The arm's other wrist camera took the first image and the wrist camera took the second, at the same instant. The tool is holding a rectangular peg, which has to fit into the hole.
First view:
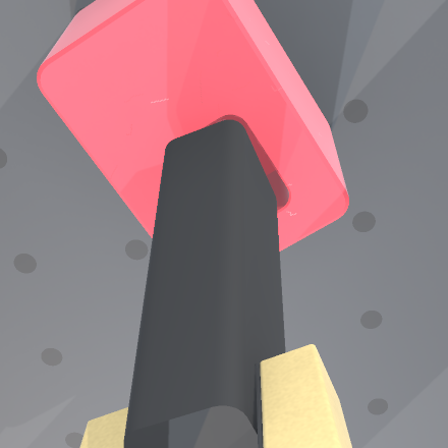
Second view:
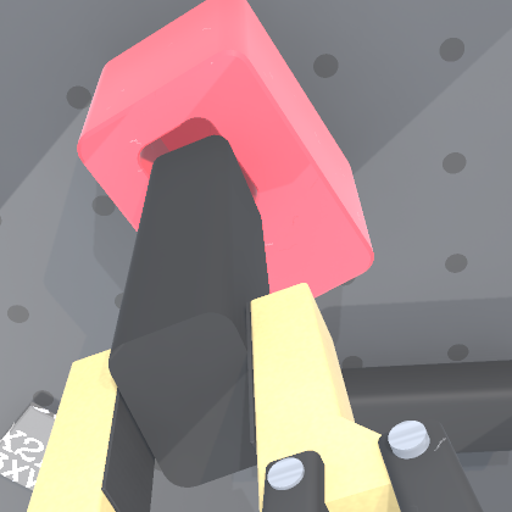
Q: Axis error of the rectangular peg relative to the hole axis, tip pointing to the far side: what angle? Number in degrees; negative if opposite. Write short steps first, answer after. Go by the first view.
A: Tip at (221, 177)
50 mm back along its center line: (217, 304)
If it were straight, that would be at (218, 275)
The difference has a component of 30.1 px to the far side
At about 4.43 px/mm, that's 30.1 / 4.43 = 6.8 mm
Its tail end leans asin(6.8 / 50) = 8° that way, so its tip points to the near side
Answer: -8
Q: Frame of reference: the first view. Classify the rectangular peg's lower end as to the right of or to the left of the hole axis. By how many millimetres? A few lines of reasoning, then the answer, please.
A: Tip at (221, 177), hole at (230, 177)
Gap along the axis ≈ 5.3 mm
Pushed straight in, it lands at (222, 169)
Its miss has a component of 9.1 px left
Scale that way ≈ 4.02 px/mm
Offset = 9.1 / 4.02 = 2.3 mm
Answer: Left, 2.3 mm
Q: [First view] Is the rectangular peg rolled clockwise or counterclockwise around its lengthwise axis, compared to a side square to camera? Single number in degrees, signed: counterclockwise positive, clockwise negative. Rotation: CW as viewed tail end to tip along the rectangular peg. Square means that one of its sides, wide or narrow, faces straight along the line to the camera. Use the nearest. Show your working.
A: Across its tip, its midline runs from (183, 191) to (260, 163)
Square to the camera, that would run from (179, 175) to (263, 179)
So it's rolled about 25° counterclockwise
Answer: 25
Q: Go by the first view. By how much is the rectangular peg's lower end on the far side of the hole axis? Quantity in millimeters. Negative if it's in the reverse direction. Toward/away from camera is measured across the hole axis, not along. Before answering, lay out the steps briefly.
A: The first view: tip at (221, 177), hole at (230, 177)
The second view: tip at (207, 195), hole at (199, 177)
Let g be the gap along the axis, d the offset away from the first view's camera, and s the offset to the right in the first view
s ≈ -2.3 mm
In the first view it looks -0.1 mm out along the axis: 0.38 g + 0.92 d + 0.01 s = -0.1
In the second view it looks 4.3 mm out along the axis: 0.45 g - 0.89 d + 0.03 s = 4.3
Solving: g = 5.3 mm, d = -2.3 mm
Answer: -2.3
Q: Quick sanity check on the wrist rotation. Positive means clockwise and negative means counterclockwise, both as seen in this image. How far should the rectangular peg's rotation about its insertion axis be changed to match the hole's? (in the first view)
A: -10°
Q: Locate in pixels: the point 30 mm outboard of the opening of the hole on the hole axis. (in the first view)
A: (230, 229)
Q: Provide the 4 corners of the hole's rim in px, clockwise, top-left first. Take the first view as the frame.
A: (164, 153), (235, 110), (295, 201), (226, 240)
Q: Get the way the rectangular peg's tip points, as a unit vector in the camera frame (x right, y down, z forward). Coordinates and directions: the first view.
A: [0.00, -0.60, 0.80]
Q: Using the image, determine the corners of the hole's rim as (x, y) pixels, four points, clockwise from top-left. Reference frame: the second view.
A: (132, 154), (203, 112), (263, 199), (195, 237)
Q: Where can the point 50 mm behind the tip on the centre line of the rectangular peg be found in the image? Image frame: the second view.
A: (203, 281)
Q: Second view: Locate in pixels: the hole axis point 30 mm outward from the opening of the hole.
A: (195, 237)
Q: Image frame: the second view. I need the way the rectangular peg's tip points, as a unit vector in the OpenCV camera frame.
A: [-0.01, -0.36, 0.93]
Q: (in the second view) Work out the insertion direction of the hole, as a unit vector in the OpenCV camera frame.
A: [-0.01, -0.49, 0.87]
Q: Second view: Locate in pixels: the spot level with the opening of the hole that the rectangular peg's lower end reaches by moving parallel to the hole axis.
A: (207, 185)
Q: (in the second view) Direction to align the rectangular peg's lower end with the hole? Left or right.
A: Left
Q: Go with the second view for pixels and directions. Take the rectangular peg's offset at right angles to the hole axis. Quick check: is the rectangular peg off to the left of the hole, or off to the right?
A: It's off to the right.
